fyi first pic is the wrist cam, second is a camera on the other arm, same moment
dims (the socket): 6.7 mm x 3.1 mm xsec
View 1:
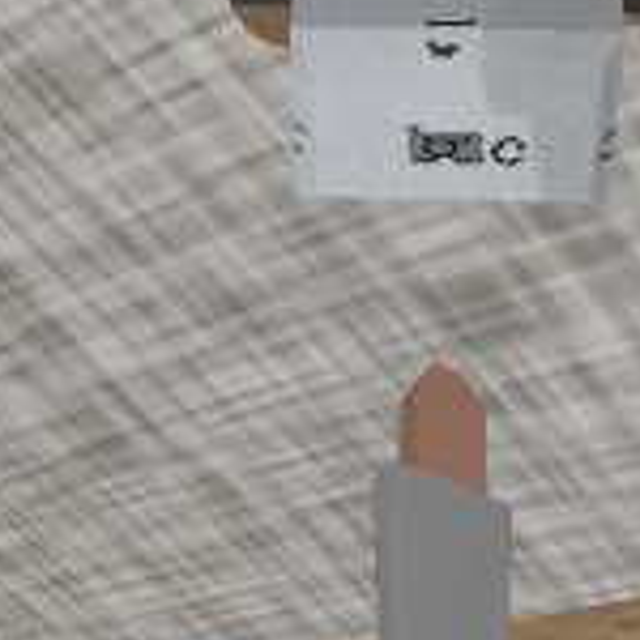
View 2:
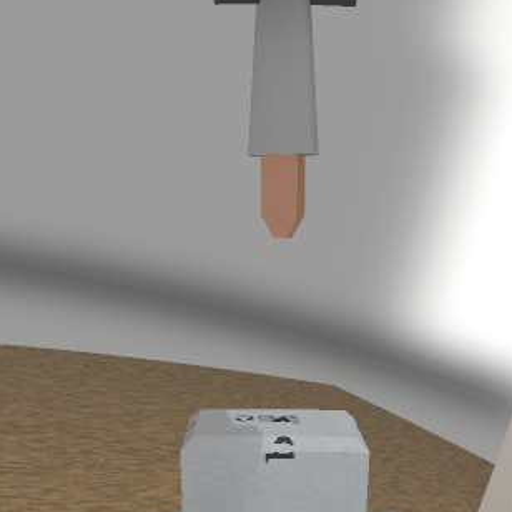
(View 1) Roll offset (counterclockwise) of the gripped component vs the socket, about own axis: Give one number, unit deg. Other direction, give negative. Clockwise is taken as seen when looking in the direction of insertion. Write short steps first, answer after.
Across its tip, its midline runs from [429, 365] to [457, 377]
Matched to the socket, that would run from [426, 371] to [459, 371]
So it's rolled about 29° clockwise
Answer: -29

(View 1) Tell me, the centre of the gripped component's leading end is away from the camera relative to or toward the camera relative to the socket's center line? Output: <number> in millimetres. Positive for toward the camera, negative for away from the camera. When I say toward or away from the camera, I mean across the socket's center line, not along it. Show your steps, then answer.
View 1: tip at [443, 371], socket at [445, 145]
View 2: tip at [282, 237], socket at [278, 419]
Let g be the gap along the axis, d the offset away from view 1's camera, and s the offset to the right in view 1
s ≈ -0.3 mm
In view 1 it looks 18.3 mm out along the axis: 0.63 g + 0.77 d = 18.3
In view 2 it looks 29.0 mm out along the axis: 0.96 g + 0.26 d - 0.01 s = 29.0
Solving: g = 30.5 mm, d = -1.2 mm
Answer: 1.2
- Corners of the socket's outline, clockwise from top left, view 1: [409, 132], [483, 133], [481, 159], [408, 158]
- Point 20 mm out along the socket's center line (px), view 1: [446, 294]
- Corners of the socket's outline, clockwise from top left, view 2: [258, 416], [298, 416], [299, 421], [258, 421]
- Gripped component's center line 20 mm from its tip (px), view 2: [283, 114]
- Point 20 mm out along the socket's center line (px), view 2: [279, 301]
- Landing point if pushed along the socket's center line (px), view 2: [281, 421]
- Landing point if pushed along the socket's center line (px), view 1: [442, 135]

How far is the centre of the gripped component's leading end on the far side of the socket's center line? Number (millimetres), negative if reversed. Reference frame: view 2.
-1.3

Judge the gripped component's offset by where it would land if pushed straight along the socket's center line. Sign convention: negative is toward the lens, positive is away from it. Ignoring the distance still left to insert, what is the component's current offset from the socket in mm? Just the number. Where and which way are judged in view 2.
-1.3
